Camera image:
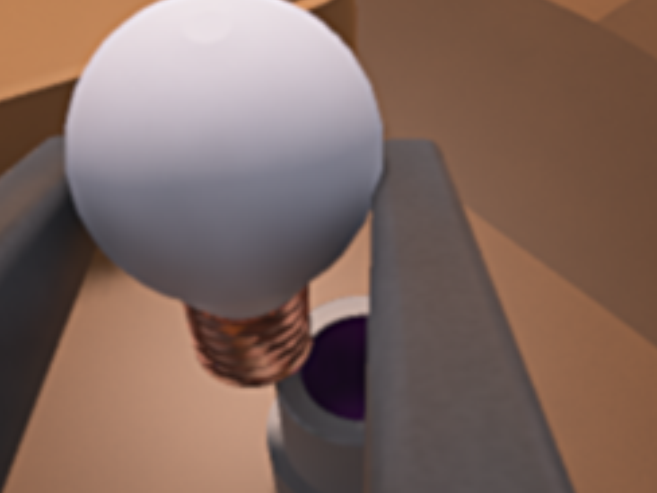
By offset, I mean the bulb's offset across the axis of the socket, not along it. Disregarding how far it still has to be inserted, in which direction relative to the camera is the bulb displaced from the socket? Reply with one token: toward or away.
away

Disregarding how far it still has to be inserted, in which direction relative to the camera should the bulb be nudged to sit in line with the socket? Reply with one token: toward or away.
toward

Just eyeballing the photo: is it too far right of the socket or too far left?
It's too far left.

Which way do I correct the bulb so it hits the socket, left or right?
right

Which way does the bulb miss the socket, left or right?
left
